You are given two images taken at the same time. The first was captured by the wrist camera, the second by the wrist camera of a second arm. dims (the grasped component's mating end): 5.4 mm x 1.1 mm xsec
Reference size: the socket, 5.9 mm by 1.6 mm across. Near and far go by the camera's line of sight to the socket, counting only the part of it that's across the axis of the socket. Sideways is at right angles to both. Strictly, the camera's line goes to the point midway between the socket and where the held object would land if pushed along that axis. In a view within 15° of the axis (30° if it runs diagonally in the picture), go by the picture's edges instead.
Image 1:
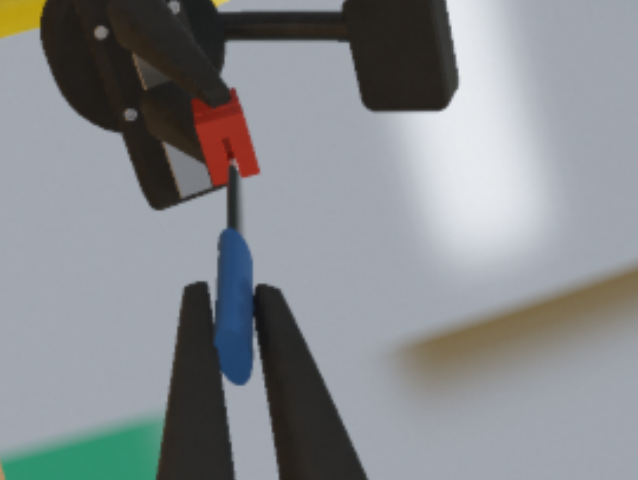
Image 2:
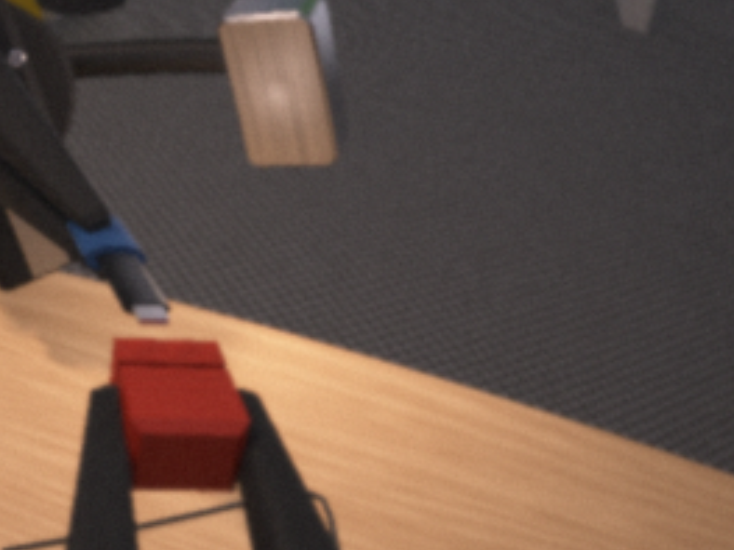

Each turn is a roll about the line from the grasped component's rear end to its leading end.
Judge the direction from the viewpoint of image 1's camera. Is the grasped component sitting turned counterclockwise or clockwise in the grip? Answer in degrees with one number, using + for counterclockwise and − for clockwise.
22
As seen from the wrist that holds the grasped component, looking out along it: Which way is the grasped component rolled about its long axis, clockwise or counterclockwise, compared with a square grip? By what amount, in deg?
22 degrees counterclockwise
